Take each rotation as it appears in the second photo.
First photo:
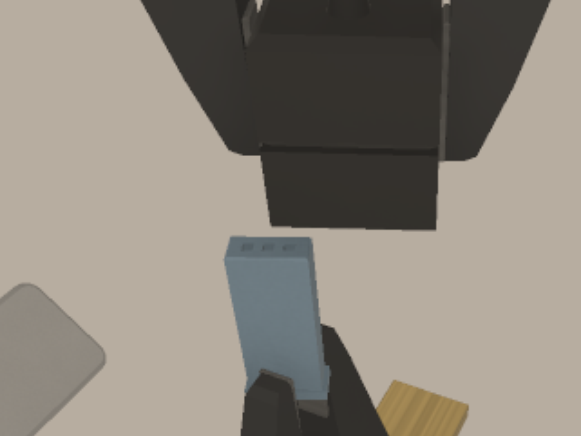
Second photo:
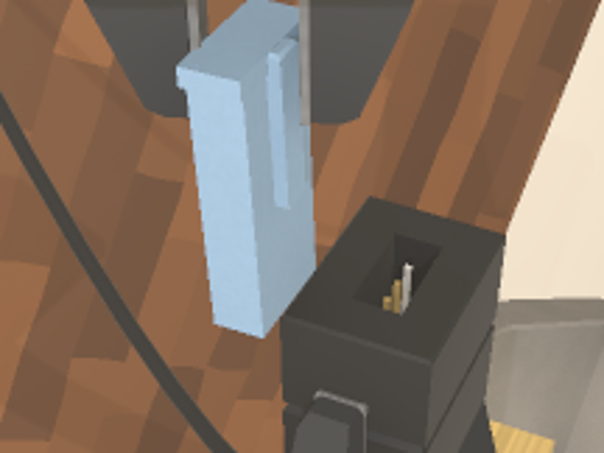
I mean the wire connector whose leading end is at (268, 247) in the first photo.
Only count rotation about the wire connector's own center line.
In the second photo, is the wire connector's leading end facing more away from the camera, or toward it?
Away
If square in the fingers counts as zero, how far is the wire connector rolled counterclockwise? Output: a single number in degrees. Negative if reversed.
-23
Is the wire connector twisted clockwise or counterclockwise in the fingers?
Clockwise
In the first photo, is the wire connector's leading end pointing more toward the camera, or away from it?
Toward
